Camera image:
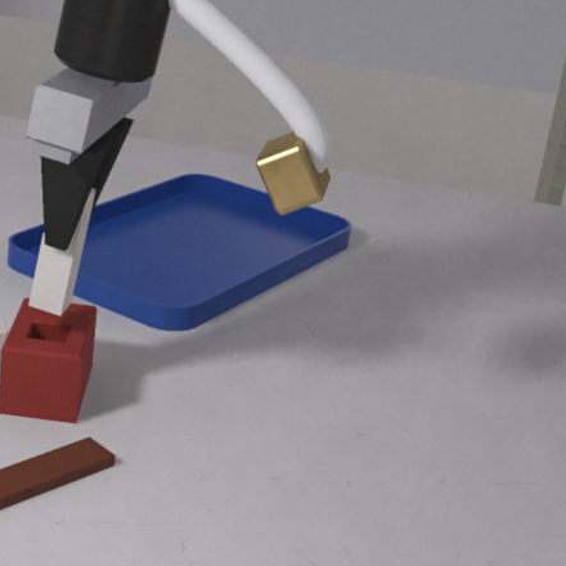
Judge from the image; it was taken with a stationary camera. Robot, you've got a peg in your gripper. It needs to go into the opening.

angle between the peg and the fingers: 1 deg
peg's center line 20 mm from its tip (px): (57, 270)
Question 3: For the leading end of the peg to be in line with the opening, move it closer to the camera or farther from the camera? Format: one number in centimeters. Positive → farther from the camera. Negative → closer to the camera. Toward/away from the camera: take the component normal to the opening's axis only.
0.00
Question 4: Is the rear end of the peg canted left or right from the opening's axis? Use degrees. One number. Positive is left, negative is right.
-7
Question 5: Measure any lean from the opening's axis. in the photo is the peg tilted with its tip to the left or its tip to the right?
left
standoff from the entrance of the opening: 1.53 cm
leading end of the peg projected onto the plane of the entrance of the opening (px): (47, 331)
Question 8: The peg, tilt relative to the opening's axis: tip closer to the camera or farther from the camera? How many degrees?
1 deg farther
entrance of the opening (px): (49, 331)
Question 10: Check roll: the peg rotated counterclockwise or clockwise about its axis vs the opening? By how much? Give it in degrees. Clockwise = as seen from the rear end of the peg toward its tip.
9 deg clockwise
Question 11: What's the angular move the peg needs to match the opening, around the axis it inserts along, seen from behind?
9 degrees counterclockwise
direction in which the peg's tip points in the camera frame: [-0.21, 0.90, 0.37]
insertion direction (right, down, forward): [-0.09, 0.93, 0.36]
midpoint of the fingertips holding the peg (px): (64, 239)
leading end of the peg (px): (49, 304)
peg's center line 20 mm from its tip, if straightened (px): (52, 269)
